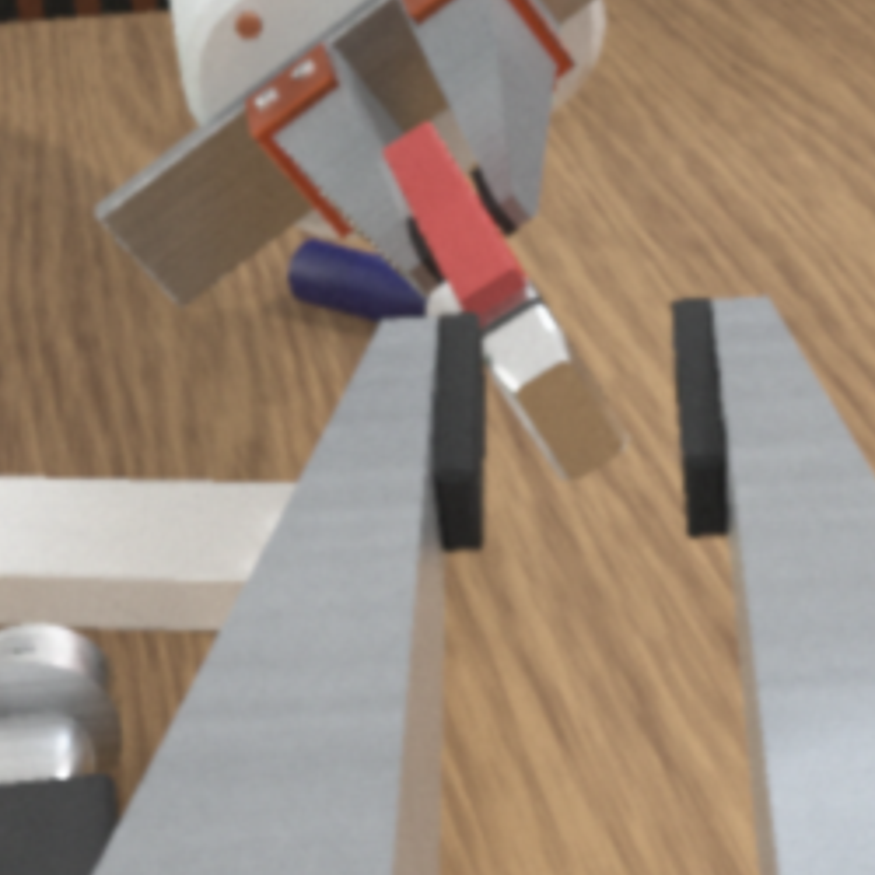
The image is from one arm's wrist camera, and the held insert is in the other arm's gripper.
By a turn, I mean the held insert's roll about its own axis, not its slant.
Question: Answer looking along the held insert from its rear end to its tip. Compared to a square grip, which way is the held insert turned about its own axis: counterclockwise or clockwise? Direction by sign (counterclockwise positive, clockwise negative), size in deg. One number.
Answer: 6
